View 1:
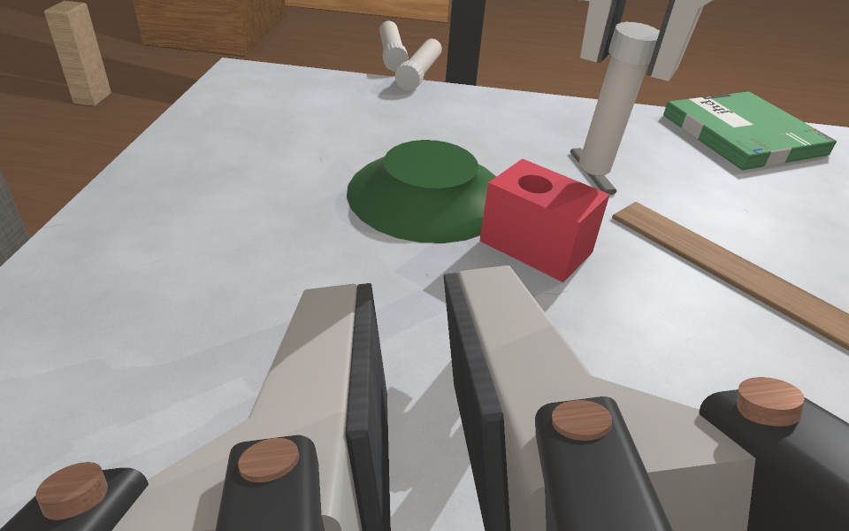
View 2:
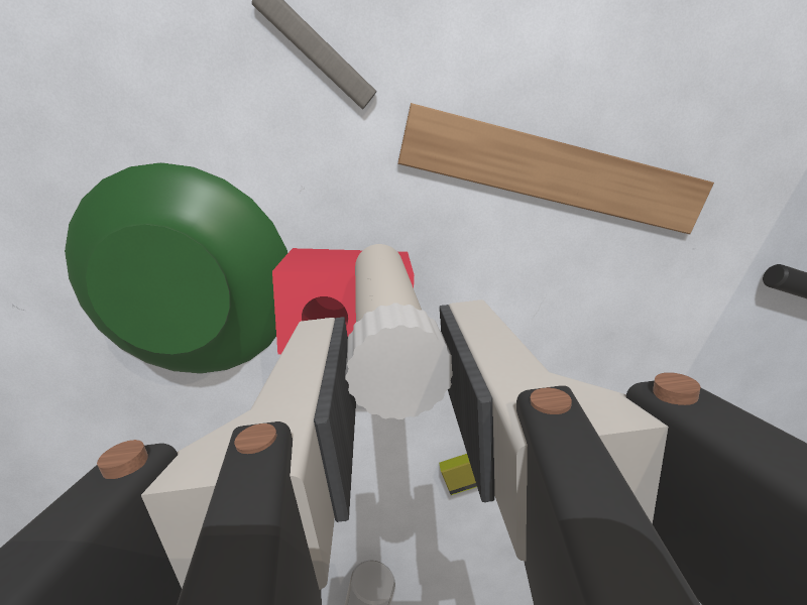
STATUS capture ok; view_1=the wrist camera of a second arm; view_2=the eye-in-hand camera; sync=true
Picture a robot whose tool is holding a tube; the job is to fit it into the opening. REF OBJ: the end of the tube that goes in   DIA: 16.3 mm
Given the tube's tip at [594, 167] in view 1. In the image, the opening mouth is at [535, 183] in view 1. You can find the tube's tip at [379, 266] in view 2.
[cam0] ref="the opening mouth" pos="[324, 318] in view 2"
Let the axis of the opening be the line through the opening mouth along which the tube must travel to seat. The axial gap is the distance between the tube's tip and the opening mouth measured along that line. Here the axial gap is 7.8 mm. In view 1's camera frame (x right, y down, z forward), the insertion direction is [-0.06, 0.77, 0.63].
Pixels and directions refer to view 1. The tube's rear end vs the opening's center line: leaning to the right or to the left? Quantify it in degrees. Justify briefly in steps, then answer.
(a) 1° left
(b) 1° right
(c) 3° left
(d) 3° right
Tip at [594, 167]
50 mm back along its center line: [624, 74]
If it were straight, that would be at [620, 71]
The difference has a component of 5.0 px to the right
At about 2.28 px/mm, that's 5.0 / 2.28 = 2.2 mm
Its rear end leans asin(2.2 / 50) = 3° that way, so its tip points to the left
Answer: d
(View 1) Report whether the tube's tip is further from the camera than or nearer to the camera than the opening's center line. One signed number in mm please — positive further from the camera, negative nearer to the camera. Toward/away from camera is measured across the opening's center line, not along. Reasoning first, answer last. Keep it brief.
View 1: tip at [594, 167], opening at [535, 183]
View 2: tip at [379, 266], opening at [324, 318]
Let g be the gap along the axis, d the offset away from view 1's camera, and s the offset to the right in view 1
s ≈ 26.7 mm
In view 1 it looks 13.2 mm out along the axis: 0.86 g + 0.51 d - 0.02 s = 13.2
In view 2 it looks -22.2 mm out along the axis: 0.4 g - 0.72 d - 0.57 s = -22.2
Solving: g = 7.7 mm, d = 14.0 mm
Answer: 14.0
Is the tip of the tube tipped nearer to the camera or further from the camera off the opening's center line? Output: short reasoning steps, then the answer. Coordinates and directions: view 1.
If it were straight, the tube would be seen about 62° from end-on
It's seen about 60° from end-on
Its rear end leans 62 - 60 = 2° nearer to the camera, so its tip points further from the camera
Answer: Further
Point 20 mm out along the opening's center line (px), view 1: [542, 148]
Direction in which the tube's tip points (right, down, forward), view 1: [-0.09, 0.73, 0.67]
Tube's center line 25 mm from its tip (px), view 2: [384, 291]
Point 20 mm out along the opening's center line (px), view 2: [317, 341]
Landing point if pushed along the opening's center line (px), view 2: [379, 260]
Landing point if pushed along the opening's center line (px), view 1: [590, 180]
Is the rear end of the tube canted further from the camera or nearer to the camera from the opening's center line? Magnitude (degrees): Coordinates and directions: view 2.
Further, 1°
